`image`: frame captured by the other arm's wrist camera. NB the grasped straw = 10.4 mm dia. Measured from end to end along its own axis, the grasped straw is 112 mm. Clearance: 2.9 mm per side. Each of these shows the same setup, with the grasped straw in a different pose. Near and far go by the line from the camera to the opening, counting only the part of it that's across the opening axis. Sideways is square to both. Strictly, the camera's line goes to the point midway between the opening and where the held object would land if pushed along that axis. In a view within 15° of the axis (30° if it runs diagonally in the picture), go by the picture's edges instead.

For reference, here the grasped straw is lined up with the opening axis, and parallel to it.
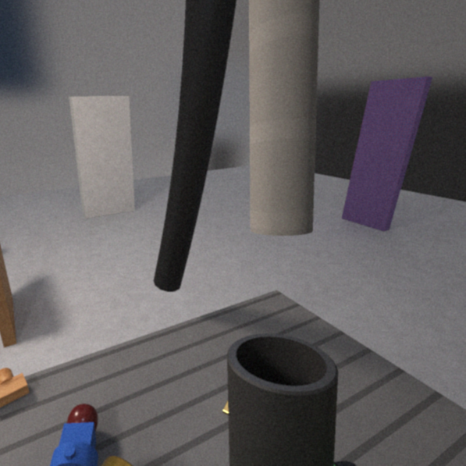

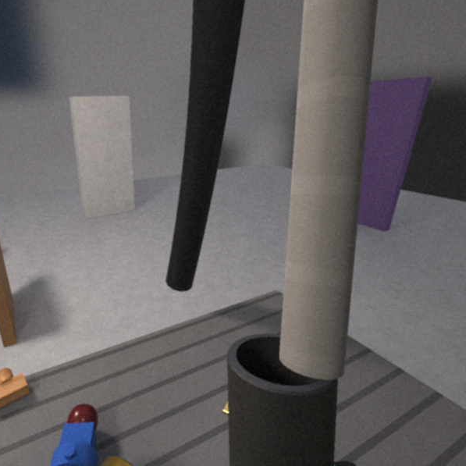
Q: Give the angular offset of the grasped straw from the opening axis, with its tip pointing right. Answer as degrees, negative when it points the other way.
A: -3
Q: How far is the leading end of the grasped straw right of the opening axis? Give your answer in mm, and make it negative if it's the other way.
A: 5
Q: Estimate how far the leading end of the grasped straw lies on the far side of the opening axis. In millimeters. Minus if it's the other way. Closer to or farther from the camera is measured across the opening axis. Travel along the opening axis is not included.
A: -2
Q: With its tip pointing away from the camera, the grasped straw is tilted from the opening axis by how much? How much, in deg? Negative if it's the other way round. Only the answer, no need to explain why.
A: -6
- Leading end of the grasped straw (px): (310, 363)
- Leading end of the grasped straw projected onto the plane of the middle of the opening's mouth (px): (310, 370)
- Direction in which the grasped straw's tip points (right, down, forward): [-0.03, 1.00, 0.09]

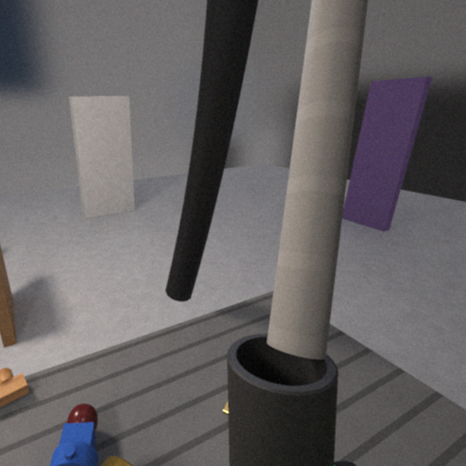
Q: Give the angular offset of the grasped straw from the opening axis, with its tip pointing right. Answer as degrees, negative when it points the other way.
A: -6
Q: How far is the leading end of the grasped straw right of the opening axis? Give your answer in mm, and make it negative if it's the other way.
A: 3
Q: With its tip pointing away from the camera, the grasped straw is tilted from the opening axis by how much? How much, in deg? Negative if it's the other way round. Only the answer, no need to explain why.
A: -18
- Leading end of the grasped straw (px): (295, 349)
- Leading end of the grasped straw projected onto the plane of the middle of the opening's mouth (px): (295, 357)
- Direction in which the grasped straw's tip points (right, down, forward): [-0.16, 0.99, -0.07]

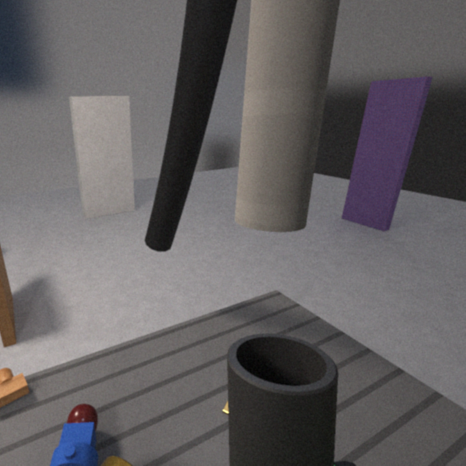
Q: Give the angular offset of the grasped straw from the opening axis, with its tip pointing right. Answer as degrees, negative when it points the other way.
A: -6
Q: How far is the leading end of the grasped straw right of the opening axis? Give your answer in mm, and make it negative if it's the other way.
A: -2
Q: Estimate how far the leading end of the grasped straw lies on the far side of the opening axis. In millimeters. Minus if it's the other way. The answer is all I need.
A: -8
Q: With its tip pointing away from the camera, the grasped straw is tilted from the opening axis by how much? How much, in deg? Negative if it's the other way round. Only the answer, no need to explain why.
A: 7
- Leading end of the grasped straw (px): (269, 221)
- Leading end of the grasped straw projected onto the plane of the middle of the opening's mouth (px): (268, 383)
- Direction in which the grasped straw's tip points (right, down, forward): [0.01, 0.95, 0.31]

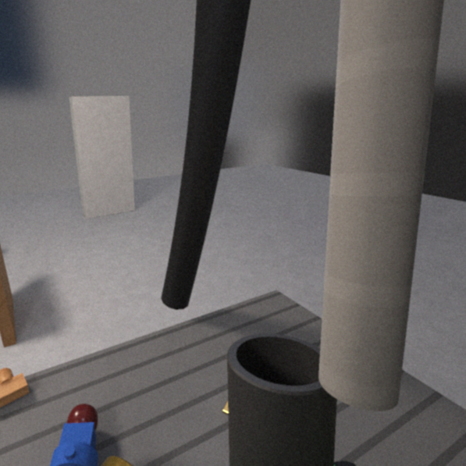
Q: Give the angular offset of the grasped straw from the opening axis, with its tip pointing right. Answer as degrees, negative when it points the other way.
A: -1
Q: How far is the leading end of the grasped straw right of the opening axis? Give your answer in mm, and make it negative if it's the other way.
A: 12
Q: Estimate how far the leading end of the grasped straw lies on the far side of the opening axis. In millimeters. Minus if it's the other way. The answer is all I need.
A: -7
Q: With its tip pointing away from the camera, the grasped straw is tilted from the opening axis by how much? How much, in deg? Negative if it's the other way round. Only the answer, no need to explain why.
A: 0
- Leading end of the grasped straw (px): (356, 386)
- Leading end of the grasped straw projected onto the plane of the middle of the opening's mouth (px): (355, 397)
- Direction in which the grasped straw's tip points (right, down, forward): [0.05, 0.98, 0.18]

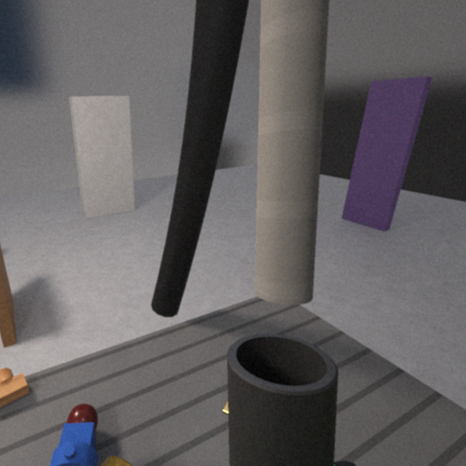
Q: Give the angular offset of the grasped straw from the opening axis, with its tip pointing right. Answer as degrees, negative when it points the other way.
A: -1
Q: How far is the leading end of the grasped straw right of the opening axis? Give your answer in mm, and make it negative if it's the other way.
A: 1
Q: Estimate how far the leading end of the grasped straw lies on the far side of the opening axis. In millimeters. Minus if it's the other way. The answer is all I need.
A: 2
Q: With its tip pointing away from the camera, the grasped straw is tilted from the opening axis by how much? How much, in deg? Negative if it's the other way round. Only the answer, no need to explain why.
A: -1
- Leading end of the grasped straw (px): (282, 294)
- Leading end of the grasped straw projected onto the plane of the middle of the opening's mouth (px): (282, 351)
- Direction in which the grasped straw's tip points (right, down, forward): [0.03, 0.99, 0.16]
